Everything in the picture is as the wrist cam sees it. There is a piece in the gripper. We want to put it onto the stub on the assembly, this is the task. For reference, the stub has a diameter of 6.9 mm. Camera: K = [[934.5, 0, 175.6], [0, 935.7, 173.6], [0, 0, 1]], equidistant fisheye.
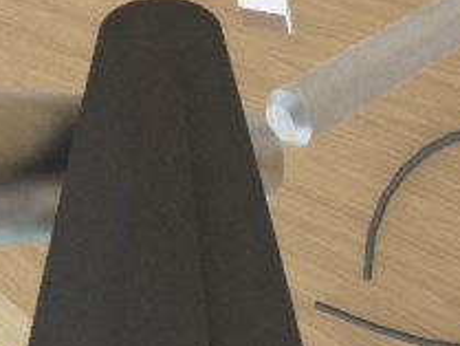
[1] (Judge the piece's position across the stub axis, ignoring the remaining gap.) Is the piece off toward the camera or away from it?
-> away
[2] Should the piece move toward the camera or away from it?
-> toward
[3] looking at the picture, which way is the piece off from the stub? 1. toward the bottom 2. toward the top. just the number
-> 1
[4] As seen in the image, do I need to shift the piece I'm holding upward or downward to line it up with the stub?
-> upward
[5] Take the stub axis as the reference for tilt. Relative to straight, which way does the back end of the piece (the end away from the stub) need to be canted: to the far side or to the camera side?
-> Far side
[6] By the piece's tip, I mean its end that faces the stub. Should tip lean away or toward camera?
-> toward
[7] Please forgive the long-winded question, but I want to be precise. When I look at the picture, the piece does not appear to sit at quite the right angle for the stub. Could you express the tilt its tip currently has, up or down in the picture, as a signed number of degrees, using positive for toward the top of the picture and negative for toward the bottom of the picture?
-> -18°
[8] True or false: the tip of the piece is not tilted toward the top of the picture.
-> True
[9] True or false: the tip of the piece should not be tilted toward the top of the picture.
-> False
